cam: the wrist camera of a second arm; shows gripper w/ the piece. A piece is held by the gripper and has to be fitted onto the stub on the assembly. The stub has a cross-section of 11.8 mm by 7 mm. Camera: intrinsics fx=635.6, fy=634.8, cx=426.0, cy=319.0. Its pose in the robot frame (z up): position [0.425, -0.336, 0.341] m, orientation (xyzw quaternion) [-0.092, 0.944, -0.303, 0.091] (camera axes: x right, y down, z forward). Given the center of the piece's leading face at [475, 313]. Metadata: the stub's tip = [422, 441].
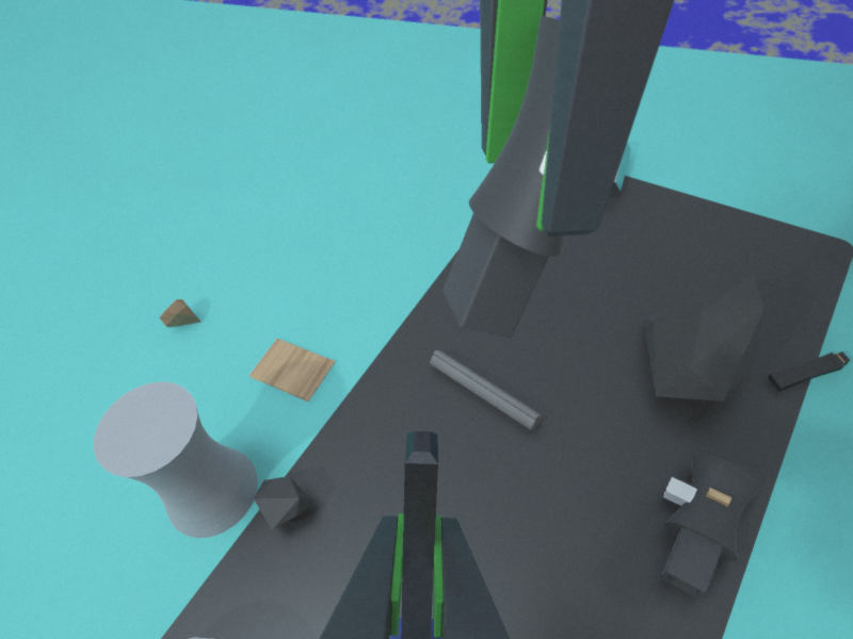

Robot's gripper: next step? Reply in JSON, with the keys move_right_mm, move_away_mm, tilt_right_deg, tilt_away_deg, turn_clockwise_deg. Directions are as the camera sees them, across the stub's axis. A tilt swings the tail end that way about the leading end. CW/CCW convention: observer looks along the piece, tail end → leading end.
{"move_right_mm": -10.1, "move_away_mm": -5.7, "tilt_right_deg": -18, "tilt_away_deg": 3, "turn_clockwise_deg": 13}
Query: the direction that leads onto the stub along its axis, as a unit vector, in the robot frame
[0.00, 0.55, -0.83]
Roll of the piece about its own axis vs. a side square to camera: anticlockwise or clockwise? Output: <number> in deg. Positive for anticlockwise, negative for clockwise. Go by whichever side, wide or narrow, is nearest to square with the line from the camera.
25
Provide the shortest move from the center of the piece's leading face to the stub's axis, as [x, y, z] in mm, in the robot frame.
[8.7, 6.4, 4.2]
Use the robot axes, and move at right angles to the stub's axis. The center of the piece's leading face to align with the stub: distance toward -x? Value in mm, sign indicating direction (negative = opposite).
-8.7
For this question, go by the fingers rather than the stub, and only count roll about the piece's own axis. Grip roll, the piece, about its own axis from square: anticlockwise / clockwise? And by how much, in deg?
clockwise, 1 deg
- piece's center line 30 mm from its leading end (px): [533, 178]
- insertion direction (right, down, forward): [-0.03, 0.93, 0.36]
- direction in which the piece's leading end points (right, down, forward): [-0.33, 0.85, 0.41]
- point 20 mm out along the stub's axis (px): [424, 357]
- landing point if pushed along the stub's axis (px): [468, 430]
